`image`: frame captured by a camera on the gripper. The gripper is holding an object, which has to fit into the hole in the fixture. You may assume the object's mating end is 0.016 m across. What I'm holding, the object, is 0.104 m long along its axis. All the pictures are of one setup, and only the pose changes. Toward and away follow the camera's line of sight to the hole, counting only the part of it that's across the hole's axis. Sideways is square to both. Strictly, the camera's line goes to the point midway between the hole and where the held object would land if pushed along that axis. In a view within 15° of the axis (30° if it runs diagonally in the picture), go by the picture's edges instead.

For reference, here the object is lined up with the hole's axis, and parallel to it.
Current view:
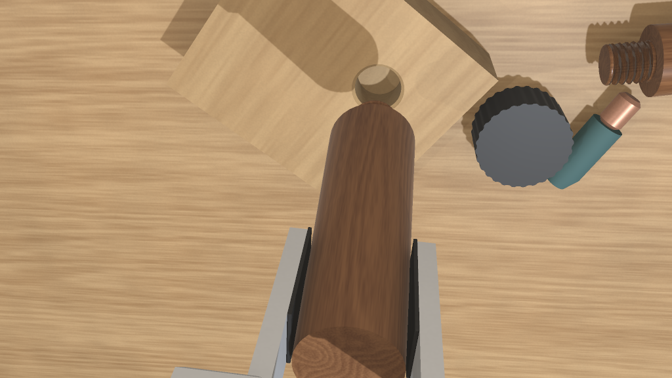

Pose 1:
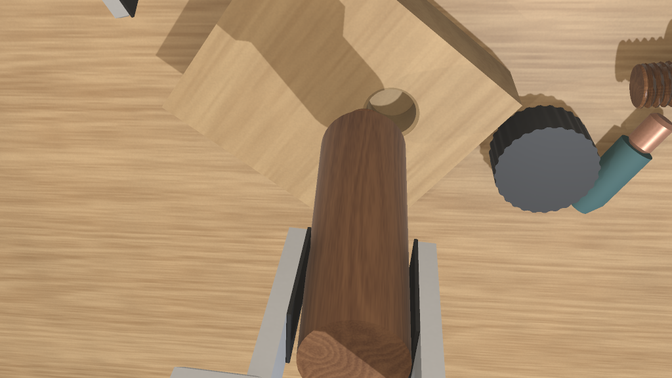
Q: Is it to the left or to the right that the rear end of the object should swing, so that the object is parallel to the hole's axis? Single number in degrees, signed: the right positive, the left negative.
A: -2
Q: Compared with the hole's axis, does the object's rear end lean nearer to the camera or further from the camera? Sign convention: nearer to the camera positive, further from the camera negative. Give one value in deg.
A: +4
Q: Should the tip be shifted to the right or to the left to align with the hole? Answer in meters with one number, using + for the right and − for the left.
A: +0.0086
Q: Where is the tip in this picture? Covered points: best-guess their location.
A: [364, 129]
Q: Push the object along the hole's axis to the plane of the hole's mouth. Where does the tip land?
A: [365, 118]

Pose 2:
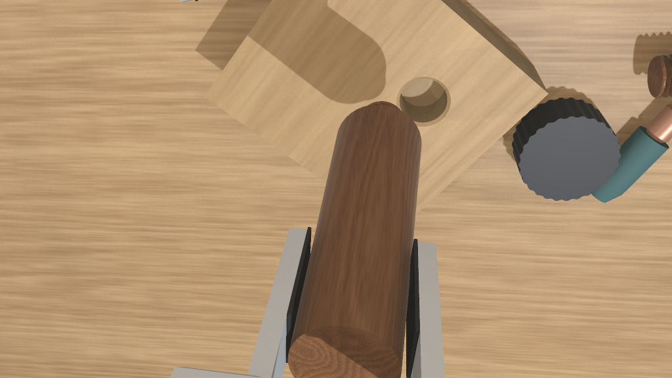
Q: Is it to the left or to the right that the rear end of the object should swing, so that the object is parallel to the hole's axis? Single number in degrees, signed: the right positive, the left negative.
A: +2
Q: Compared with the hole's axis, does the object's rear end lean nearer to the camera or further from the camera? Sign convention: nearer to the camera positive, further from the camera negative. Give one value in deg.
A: 0
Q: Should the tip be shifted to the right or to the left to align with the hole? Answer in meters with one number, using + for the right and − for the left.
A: +0.0143
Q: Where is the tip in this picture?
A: [382, 121]
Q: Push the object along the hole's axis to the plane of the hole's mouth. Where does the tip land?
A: [383, 96]

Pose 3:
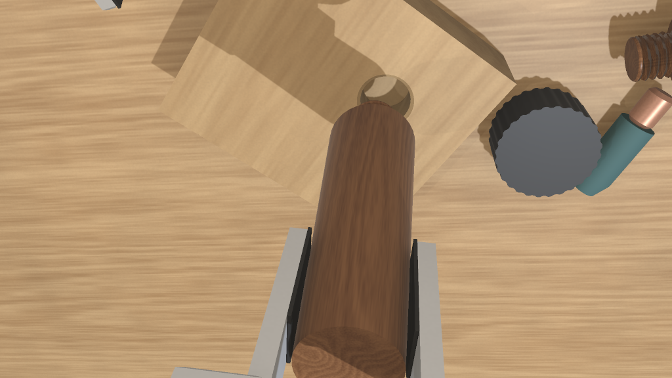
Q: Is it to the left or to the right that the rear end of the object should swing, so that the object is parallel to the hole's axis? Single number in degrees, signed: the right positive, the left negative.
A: +1
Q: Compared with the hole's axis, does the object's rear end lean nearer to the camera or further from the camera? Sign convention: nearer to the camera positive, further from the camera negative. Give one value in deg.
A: -1
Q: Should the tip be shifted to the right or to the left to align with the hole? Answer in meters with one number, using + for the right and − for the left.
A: +0.0032
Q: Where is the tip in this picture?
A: [374, 120]
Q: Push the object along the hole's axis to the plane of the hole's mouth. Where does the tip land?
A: [375, 109]

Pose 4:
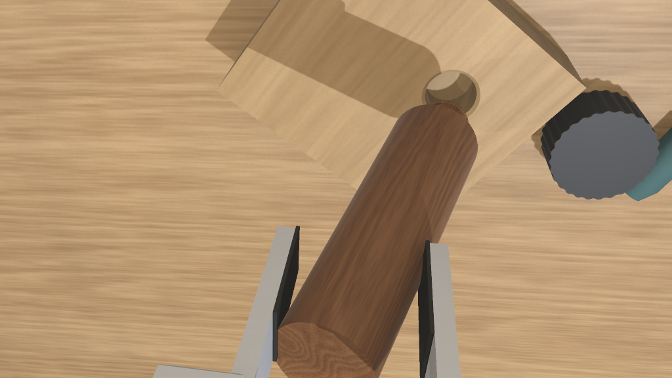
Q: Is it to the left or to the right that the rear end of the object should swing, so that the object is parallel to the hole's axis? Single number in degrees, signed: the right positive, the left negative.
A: +15
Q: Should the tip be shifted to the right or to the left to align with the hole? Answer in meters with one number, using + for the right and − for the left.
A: +0.0029
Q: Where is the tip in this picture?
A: [445, 121]
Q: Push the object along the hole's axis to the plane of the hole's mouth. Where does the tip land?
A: [443, 104]

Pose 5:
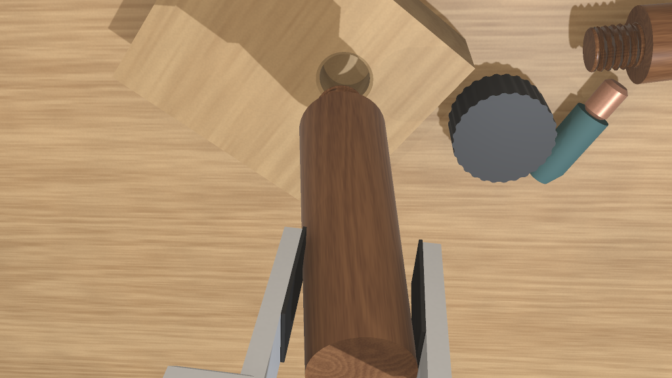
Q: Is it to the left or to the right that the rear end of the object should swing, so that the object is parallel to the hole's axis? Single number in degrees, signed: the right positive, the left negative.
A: -6
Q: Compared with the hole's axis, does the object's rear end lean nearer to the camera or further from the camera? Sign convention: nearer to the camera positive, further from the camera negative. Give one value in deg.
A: -2
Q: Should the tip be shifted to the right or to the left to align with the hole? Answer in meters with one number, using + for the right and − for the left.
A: 0.0000
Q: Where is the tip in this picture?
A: [340, 105]
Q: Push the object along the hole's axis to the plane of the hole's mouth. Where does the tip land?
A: [342, 91]

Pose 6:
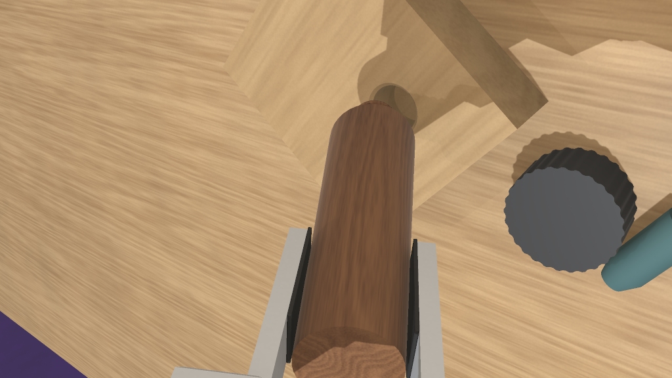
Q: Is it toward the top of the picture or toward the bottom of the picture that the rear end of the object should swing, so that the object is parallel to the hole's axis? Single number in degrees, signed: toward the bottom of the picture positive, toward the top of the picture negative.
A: -21
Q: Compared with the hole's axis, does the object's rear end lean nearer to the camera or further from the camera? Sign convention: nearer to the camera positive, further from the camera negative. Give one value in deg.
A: +23
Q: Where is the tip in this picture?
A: [374, 120]
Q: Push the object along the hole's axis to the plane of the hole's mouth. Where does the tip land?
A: [388, 112]
